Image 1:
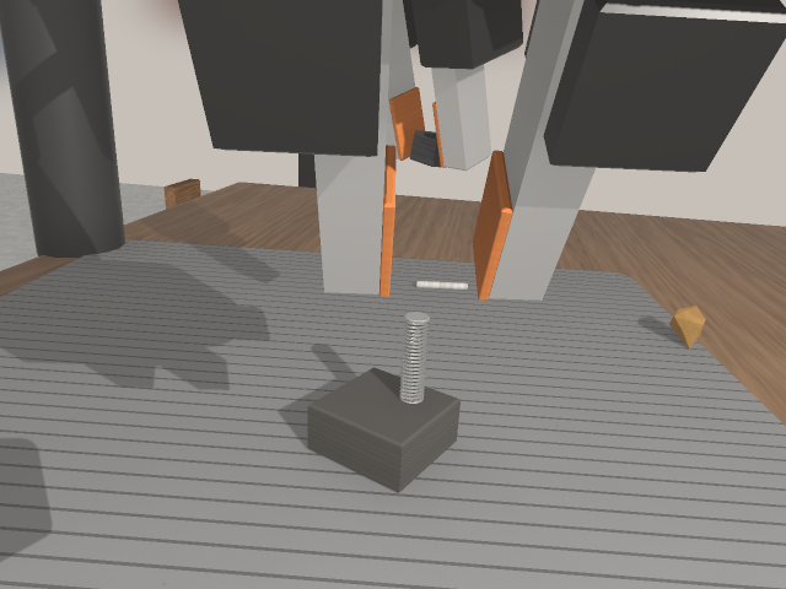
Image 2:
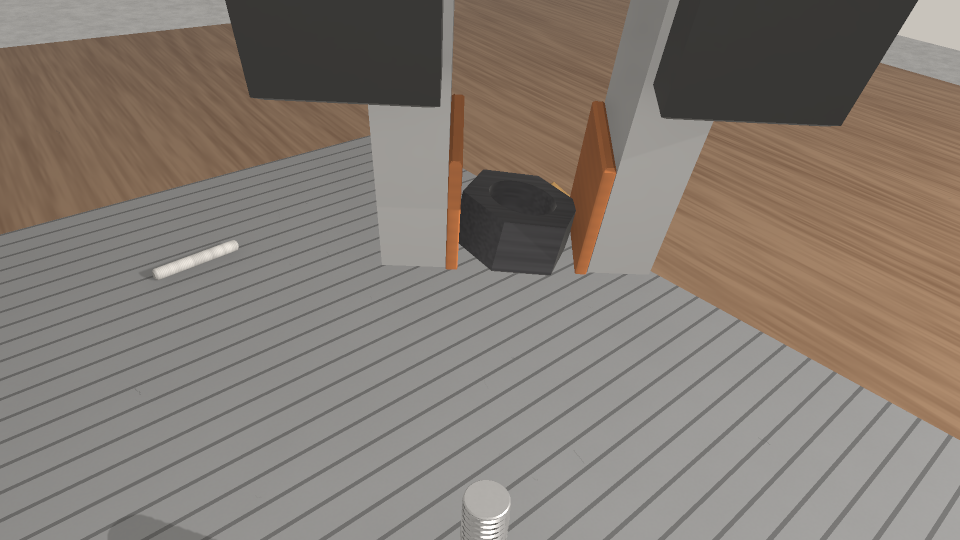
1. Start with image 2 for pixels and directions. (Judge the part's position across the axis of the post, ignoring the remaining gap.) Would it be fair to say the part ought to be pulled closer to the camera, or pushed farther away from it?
pulled

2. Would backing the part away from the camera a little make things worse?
Yes

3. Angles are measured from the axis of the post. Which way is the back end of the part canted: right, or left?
It's canted right.

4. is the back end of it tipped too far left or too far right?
right
